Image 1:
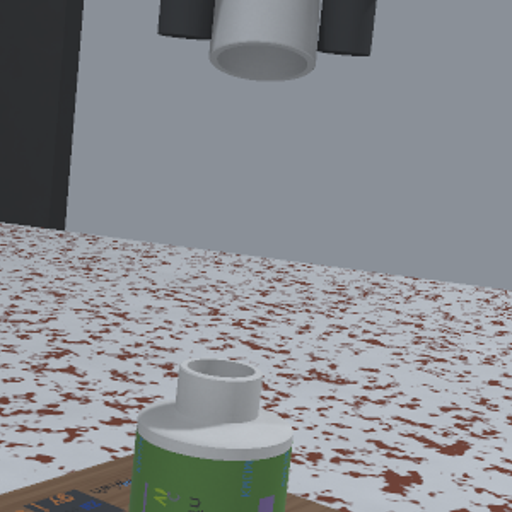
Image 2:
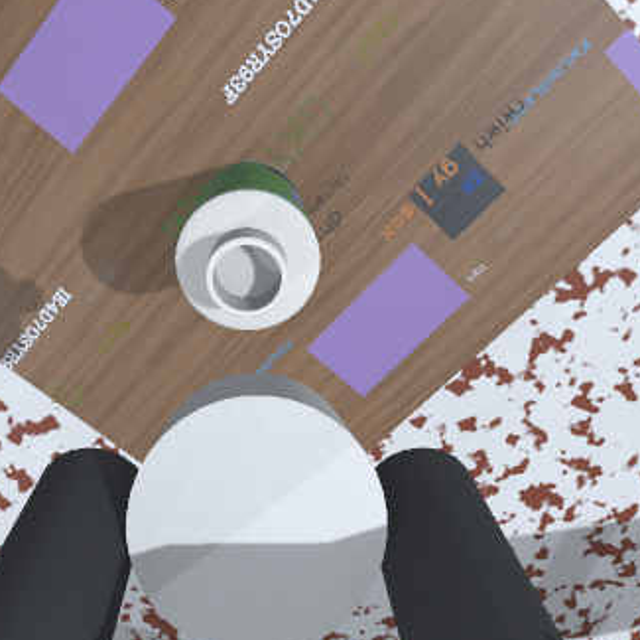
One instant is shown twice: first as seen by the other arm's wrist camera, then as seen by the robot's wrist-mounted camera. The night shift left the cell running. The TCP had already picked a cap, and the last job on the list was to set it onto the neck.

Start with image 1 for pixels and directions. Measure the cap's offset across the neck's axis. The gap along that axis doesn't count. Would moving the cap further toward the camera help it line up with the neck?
No

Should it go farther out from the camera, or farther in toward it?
Farther out from the camera, 2 mm.

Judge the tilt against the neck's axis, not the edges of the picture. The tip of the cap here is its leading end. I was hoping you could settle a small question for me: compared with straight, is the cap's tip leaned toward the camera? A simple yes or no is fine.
Yes
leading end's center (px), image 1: (262, 62)
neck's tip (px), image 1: (221, 368)
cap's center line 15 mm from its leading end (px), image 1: (266, 5)
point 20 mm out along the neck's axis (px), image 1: (229, 291)
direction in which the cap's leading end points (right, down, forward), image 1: [-0.09, 0.98, -0.20]
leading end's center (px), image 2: (255, 474)
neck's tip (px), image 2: (247, 278)
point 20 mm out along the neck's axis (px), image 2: (245, 305)
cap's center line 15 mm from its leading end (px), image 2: (256, 519)
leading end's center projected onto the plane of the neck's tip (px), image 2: (255, 285)
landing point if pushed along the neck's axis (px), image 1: (230, 370)

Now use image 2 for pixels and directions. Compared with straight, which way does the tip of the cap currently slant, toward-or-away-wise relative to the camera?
Away from the camera

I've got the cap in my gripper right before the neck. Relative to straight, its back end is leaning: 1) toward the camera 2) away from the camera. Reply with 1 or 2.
1
